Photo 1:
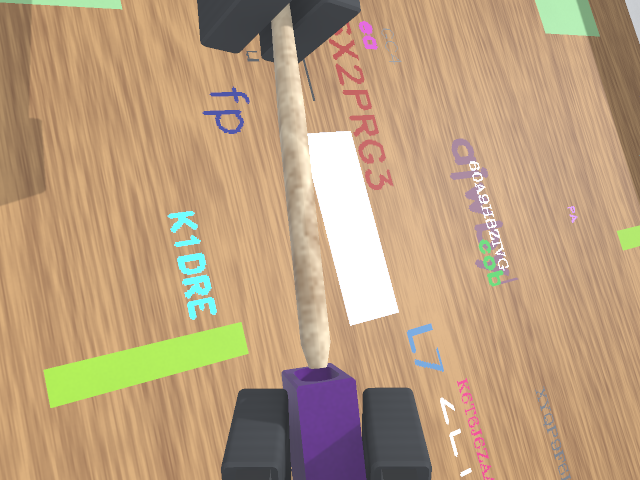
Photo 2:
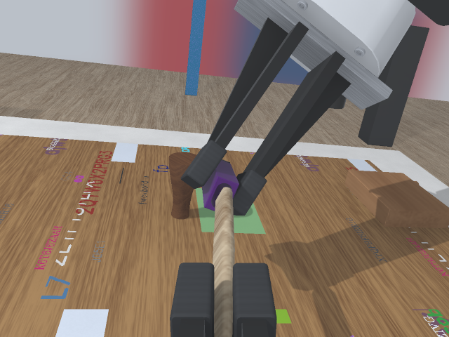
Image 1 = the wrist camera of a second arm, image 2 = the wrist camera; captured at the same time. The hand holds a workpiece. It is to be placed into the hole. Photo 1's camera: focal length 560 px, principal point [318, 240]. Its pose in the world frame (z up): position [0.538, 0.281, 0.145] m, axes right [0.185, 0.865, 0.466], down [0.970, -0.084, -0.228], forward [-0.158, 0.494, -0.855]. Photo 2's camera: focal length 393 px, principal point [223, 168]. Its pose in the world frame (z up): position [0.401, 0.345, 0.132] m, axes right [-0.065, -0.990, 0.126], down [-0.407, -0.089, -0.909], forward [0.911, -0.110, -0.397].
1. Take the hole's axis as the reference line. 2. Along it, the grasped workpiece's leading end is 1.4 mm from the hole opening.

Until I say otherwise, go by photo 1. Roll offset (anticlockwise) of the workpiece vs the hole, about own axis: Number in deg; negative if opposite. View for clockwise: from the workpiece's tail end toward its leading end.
-5.1
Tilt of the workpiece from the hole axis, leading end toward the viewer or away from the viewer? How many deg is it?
8.7 degrees toward
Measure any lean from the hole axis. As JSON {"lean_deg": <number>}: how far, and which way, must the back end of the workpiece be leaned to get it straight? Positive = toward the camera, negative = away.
{"lean_deg": 8.7}
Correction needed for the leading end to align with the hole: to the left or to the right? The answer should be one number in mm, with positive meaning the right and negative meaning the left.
-0.4
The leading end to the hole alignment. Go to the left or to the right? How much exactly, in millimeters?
0.4 mm left
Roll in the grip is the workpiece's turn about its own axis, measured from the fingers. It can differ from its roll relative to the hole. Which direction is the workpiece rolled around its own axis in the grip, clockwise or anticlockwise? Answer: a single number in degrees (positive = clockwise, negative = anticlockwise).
28.0
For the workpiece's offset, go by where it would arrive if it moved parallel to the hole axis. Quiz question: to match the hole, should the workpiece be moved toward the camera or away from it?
Away from it
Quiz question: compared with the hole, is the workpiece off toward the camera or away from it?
Toward it
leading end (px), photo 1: [317, 367]
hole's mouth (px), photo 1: [315, 373]
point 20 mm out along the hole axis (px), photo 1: [303, 258]
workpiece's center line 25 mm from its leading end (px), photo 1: [302, 223]
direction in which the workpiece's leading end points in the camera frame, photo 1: [0.11, 0.98, -0.17]
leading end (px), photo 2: [223, 192]
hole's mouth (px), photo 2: [221, 196]
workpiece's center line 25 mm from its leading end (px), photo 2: [223, 223]
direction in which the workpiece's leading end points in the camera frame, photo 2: [0.00, -0.37, 0.93]
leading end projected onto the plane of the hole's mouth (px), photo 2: [223, 191]
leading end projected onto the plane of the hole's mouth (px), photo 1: [318, 375]
